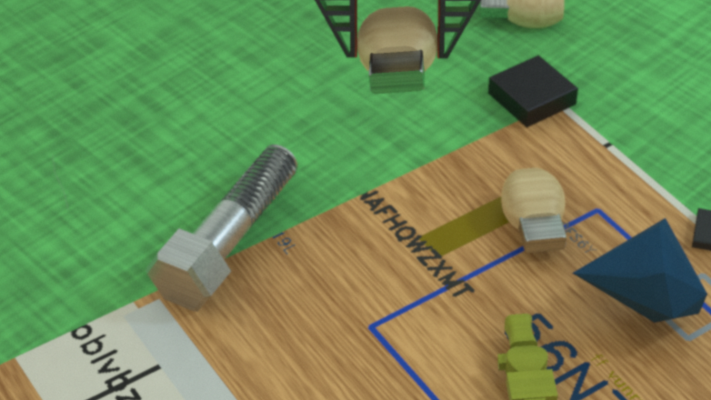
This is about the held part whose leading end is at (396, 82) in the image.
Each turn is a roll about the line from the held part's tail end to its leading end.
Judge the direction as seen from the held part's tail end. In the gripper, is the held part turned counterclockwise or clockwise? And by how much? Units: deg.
Clockwise, 5°
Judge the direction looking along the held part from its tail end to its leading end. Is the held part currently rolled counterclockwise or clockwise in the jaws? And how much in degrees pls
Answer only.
Clockwise, 5°
